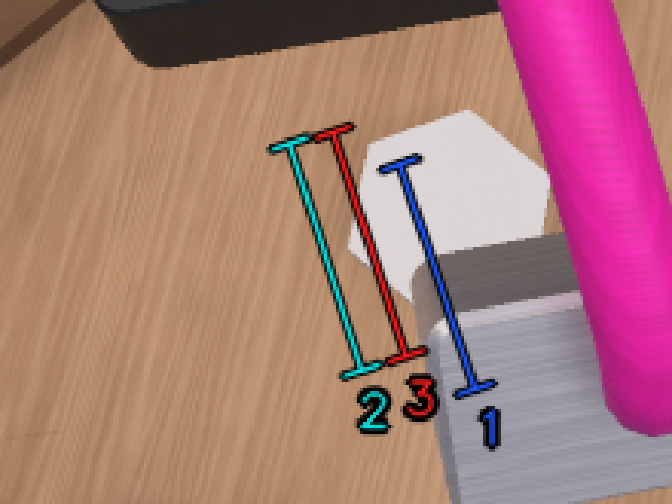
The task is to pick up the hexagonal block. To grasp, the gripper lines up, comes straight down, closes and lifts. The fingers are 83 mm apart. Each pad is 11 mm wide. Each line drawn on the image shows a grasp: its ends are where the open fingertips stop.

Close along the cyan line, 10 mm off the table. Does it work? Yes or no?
No
